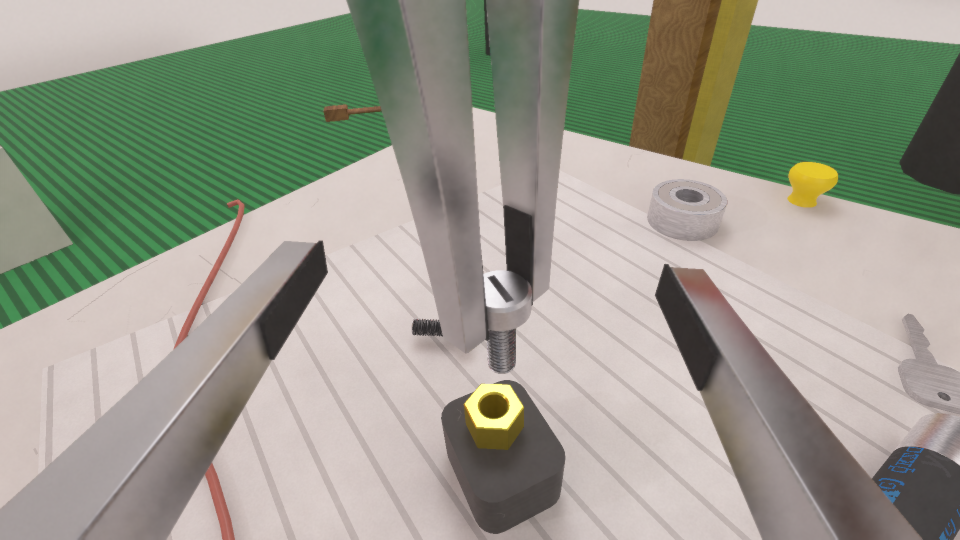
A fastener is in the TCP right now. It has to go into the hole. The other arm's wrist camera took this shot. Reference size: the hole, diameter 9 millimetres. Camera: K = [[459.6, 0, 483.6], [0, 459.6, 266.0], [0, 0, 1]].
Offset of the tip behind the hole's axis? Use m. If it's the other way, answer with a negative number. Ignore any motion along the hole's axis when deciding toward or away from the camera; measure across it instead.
-0.004
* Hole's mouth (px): [493, 405]
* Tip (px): [501, 363]
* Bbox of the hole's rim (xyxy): [479, 393, 507, 417]
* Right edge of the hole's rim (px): [507, 404]
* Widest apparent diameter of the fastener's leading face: 28 px
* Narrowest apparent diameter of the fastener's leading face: 22 px
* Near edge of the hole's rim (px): [494, 417]
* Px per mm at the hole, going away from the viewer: 2.7
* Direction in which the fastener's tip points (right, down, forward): [0.04, 0.78, 0.62]
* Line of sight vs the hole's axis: 35 degrees
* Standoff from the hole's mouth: 0.025 m
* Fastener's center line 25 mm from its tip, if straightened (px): [500, 296]
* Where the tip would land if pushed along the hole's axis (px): [503, 415]
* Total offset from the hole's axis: 0.005 m
